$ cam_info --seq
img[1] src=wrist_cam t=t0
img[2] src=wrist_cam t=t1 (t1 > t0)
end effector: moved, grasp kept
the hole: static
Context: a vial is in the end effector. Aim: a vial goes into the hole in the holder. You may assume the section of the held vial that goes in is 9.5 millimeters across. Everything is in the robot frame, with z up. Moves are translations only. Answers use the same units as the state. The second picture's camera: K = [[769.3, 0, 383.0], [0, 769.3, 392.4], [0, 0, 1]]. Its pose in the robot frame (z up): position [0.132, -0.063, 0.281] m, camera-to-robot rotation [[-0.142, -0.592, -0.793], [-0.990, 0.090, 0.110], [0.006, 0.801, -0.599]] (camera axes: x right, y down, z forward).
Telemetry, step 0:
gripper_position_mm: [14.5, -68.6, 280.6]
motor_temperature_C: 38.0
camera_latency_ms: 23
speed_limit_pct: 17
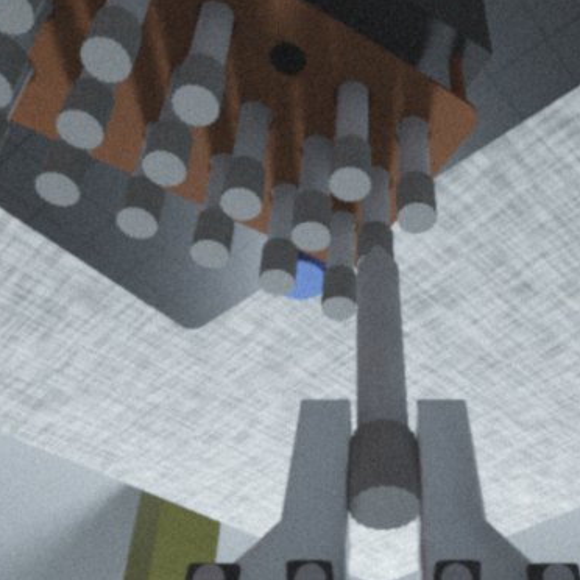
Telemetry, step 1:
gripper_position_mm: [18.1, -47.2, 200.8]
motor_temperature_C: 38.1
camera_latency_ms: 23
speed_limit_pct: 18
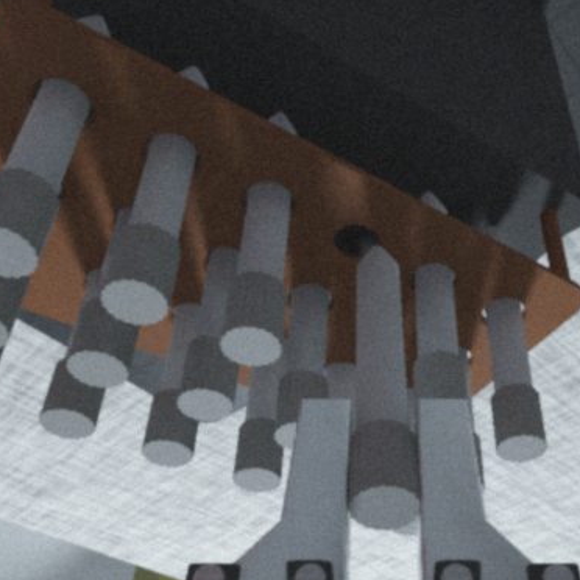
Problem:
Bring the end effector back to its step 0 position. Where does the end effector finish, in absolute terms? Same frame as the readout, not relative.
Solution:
[14.5, -68.6, 280.6]
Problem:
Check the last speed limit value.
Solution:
18%
